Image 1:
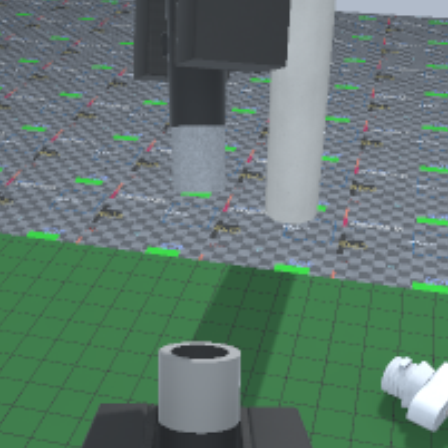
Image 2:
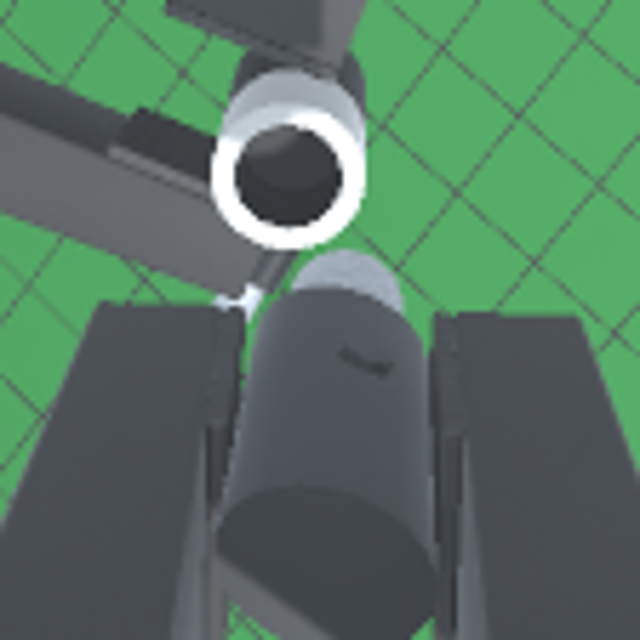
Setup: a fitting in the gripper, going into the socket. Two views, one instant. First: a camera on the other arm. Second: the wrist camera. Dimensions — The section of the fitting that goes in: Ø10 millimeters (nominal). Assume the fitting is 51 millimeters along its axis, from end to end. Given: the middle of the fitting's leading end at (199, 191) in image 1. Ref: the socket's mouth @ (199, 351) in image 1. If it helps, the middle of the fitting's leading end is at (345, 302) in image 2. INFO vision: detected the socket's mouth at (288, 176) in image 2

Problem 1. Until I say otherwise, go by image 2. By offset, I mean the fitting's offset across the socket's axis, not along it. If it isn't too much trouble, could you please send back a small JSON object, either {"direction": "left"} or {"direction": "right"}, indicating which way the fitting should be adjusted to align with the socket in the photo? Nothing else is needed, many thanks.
{"direction": "left"}
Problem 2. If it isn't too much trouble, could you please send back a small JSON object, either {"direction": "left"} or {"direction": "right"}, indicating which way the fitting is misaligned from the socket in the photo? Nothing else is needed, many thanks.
{"direction": "right"}
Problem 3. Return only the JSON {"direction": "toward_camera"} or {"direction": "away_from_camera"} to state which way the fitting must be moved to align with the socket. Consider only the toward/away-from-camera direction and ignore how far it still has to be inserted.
{"direction": "toward_camera"}
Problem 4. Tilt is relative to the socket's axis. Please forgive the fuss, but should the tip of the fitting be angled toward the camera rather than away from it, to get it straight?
Yes
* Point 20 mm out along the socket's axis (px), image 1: (202, 247)
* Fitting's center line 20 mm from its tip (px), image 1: (197, 84)
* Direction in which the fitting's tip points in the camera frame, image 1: [0.02, 0.98, 0.18]
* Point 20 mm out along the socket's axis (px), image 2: (279, 244)
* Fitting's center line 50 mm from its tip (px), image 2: (325, 562)
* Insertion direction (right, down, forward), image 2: [0.03, -0.23, 0.97]
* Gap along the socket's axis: 30.0 mm
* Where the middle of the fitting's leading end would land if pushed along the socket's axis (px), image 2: (348, 192)
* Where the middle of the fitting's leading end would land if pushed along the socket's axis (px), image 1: (196, 343)
